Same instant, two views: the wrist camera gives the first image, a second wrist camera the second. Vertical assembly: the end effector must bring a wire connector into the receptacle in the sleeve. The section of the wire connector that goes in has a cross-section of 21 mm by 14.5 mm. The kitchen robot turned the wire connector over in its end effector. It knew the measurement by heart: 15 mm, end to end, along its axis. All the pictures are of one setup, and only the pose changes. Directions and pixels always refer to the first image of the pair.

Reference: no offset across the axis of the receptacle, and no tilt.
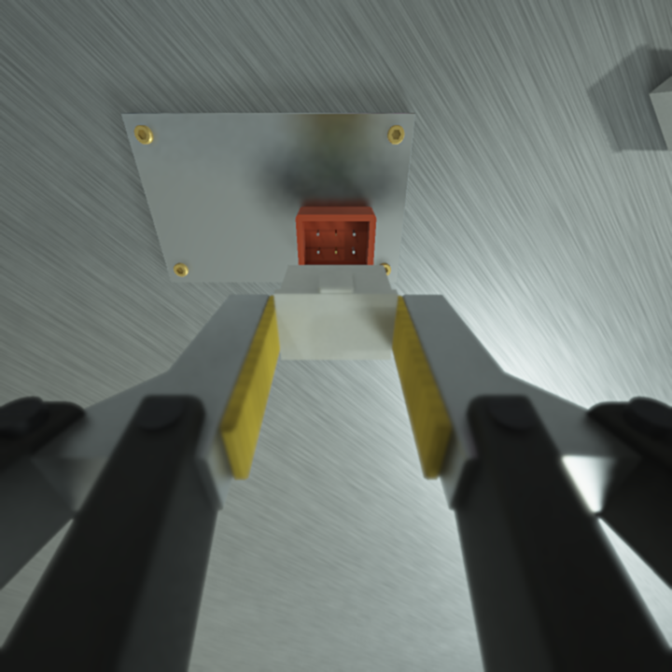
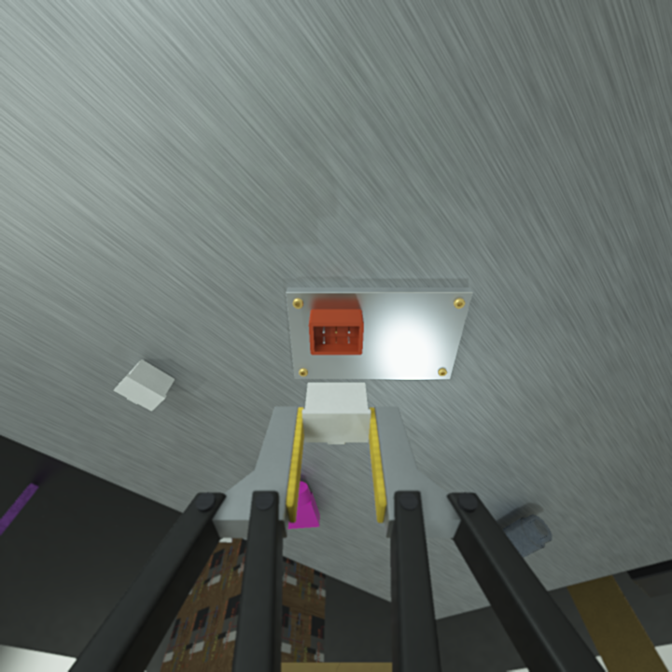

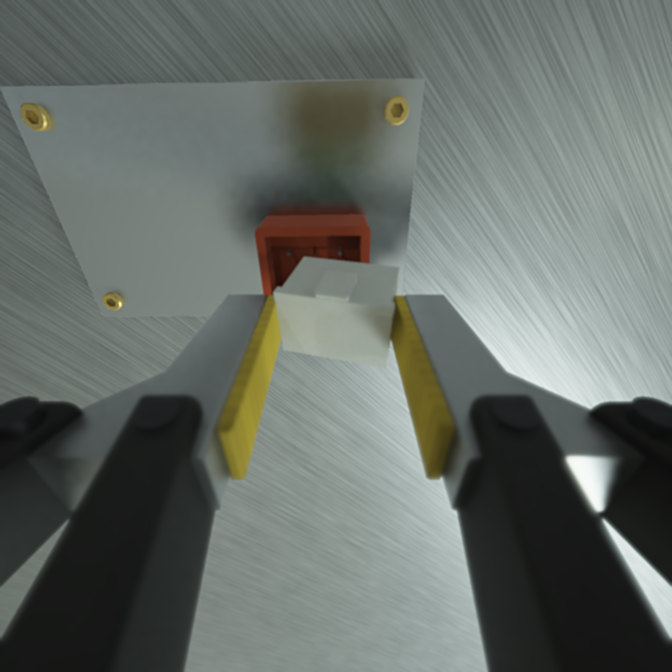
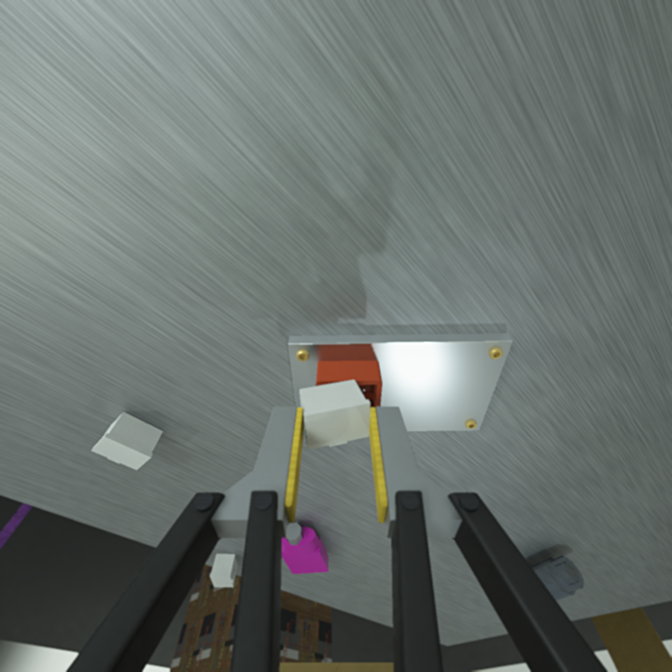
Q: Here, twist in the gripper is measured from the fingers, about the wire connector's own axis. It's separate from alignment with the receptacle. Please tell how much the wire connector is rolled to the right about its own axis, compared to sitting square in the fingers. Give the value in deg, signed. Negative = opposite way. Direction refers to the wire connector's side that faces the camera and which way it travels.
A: -1

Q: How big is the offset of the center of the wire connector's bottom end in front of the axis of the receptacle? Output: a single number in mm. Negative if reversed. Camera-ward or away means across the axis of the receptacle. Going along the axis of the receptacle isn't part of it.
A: -3.3

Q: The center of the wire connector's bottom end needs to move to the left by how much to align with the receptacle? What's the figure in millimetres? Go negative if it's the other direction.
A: 8.5

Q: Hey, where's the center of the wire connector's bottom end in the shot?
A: [350, 289]

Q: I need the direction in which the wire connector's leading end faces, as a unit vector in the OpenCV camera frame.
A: [0.26, -0.64, 0.72]

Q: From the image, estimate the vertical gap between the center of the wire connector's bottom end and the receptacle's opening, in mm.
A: 3.9

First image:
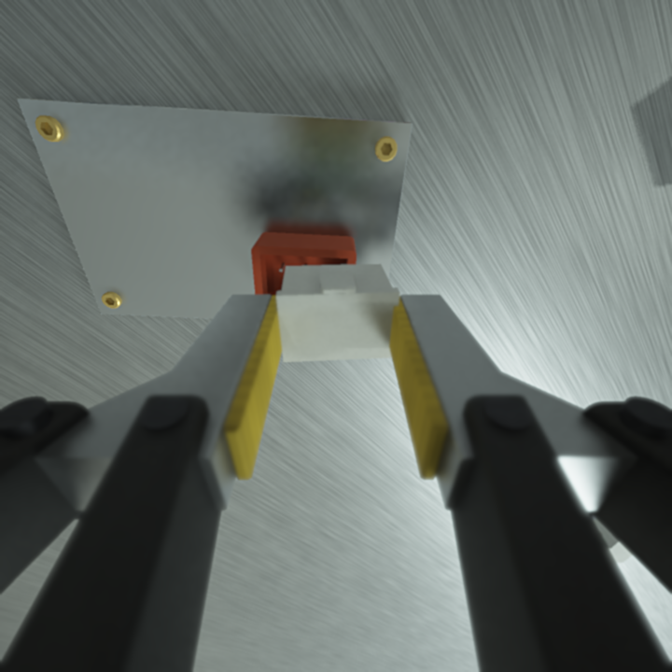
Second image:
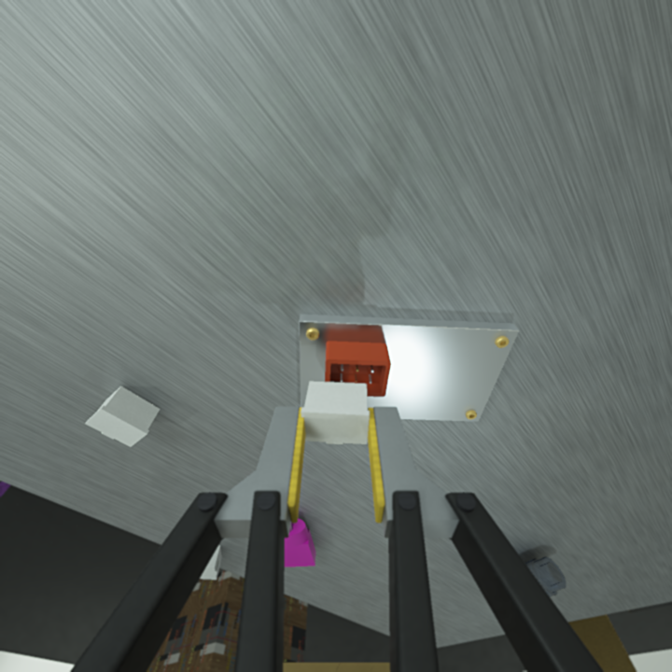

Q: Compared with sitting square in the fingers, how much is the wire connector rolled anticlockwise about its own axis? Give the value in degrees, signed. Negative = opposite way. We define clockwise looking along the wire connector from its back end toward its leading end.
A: 0

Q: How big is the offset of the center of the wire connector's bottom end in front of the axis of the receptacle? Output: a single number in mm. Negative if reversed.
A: 2.3

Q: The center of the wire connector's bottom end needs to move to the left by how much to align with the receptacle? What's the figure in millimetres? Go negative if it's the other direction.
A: 7.4

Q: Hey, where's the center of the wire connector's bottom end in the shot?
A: [333, 294]

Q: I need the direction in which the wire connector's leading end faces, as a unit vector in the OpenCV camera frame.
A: [-0.07, -0.55, 0.84]

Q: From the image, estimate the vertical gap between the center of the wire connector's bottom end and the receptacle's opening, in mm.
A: 8.2

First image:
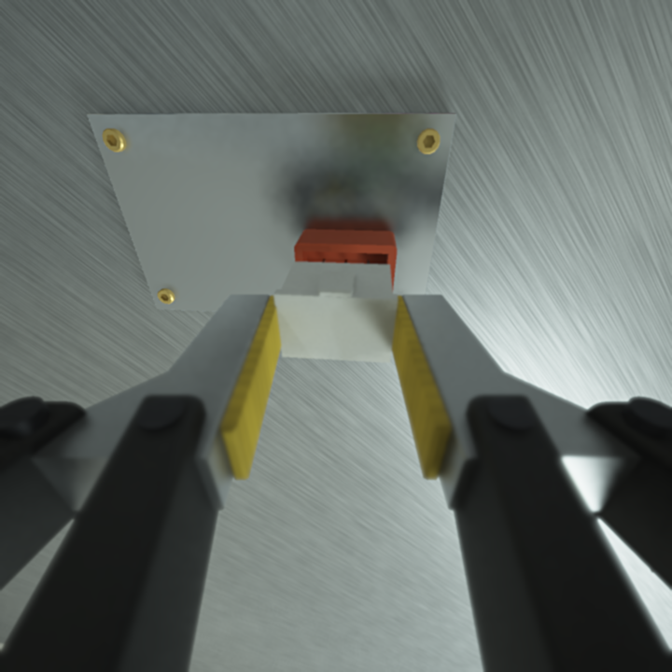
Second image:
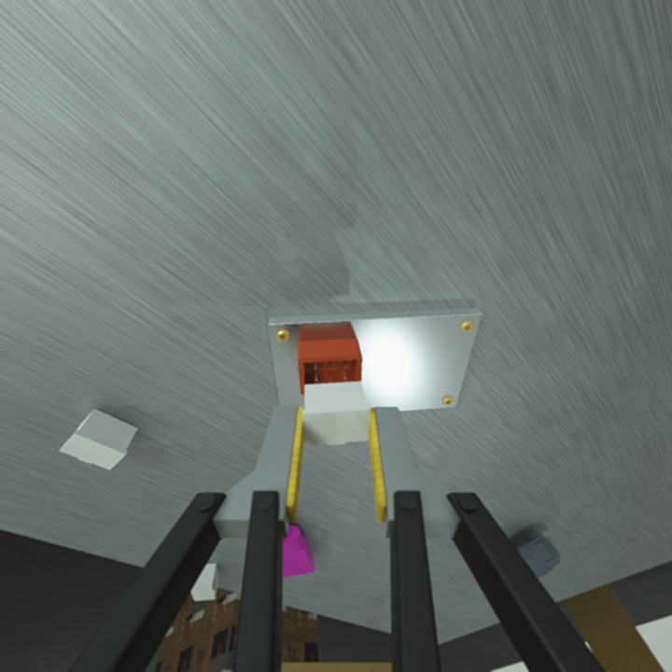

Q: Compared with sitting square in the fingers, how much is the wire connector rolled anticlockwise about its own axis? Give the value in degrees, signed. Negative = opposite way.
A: 0

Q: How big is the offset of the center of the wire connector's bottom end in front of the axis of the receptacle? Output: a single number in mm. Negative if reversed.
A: 1.9

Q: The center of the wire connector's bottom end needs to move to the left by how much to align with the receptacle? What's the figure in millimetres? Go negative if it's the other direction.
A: -0.3

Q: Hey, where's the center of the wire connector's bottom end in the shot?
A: [341, 291]

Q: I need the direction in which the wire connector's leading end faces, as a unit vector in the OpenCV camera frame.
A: [0.09, -0.60, 0.80]

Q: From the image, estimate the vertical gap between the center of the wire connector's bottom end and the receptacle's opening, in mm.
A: 10.4
